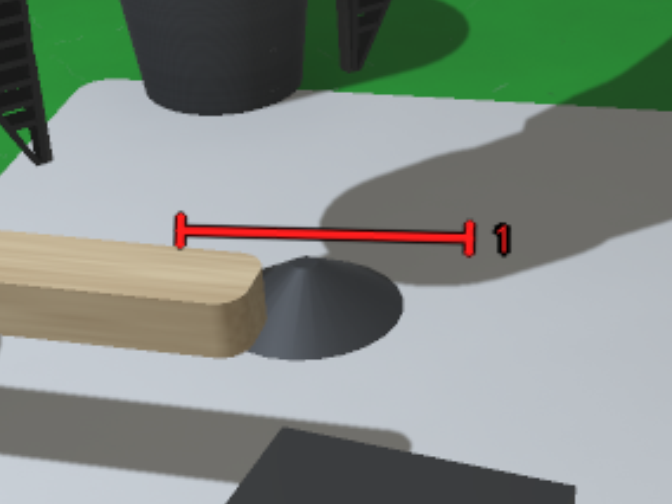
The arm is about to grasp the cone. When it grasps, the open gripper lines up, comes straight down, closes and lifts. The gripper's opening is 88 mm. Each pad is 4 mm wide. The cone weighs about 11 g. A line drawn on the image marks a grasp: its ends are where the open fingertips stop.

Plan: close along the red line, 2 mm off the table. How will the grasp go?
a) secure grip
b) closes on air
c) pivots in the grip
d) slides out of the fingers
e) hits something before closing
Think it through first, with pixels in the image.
Open fingertips: (180, 230) and (469, 238)
Way in: clear.
Between the pads: nothing. They close 12 mm to the side of it.
Answer: b
